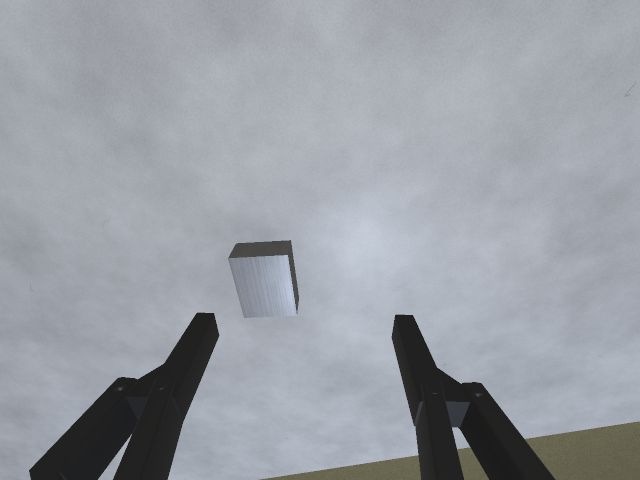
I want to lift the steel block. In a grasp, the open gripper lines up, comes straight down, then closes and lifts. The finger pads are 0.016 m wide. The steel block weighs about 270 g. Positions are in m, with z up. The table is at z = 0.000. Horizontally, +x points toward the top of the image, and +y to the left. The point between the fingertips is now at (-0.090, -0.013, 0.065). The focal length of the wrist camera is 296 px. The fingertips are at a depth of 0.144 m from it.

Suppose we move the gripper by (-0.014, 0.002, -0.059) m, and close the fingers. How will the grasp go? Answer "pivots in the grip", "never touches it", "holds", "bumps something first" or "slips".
bumps something first

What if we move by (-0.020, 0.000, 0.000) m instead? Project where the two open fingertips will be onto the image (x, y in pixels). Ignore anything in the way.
(223, 352) and (388, 354)

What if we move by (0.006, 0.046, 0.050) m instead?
(30, 420) and (286, 424)

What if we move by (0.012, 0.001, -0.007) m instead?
(215, 296) and (391, 297)

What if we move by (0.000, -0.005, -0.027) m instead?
(241, 290) and (392, 291)

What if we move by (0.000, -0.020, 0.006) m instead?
(255, 334) and (438, 336)
